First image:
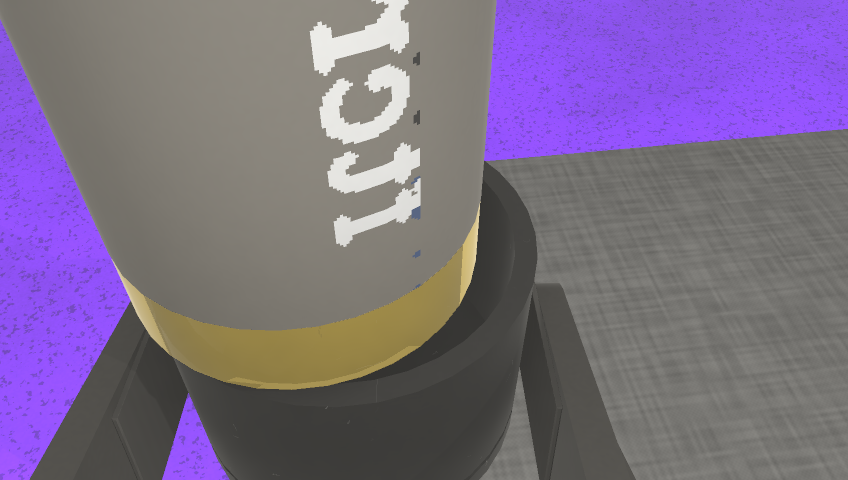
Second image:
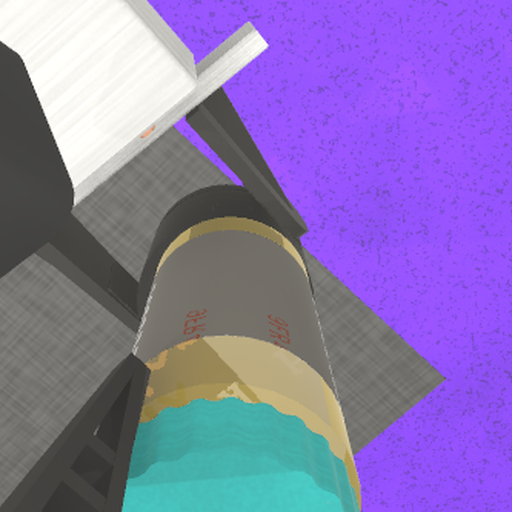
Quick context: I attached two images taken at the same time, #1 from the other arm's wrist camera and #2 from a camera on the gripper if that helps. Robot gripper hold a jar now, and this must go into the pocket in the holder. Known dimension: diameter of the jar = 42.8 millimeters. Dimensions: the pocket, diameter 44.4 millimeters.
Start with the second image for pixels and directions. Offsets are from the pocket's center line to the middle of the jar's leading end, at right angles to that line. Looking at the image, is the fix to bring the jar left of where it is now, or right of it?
The fix is to bring it left.

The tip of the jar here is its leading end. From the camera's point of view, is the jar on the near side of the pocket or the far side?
The near side.

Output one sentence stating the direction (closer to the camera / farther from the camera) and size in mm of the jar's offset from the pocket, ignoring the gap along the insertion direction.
The jar is 5.1 mm closer to the camera.

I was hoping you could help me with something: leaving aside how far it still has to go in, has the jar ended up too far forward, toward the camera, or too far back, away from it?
forward
